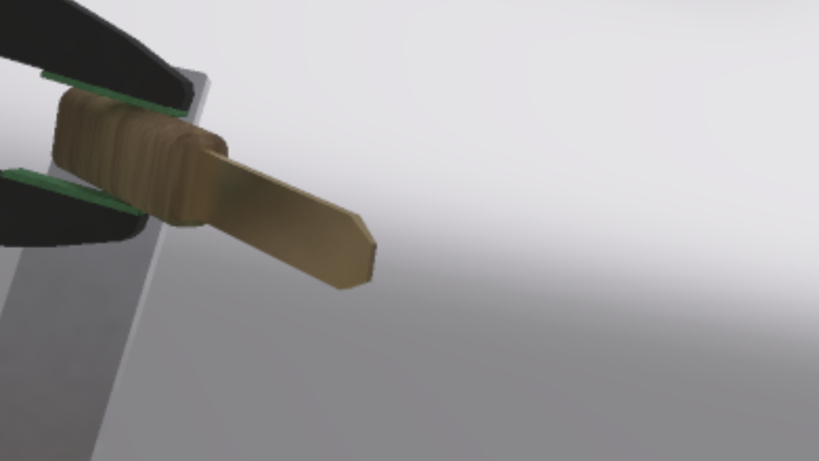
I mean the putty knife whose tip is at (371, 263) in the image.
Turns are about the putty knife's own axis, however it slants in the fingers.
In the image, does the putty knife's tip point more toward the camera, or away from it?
toward
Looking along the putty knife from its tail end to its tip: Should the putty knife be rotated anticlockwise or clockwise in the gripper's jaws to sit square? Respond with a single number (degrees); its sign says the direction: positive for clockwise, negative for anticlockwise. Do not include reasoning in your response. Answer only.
-13
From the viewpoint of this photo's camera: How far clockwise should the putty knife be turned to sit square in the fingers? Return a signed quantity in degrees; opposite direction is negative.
13
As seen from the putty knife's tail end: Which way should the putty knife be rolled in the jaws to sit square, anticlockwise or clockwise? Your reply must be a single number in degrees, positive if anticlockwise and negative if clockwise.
13
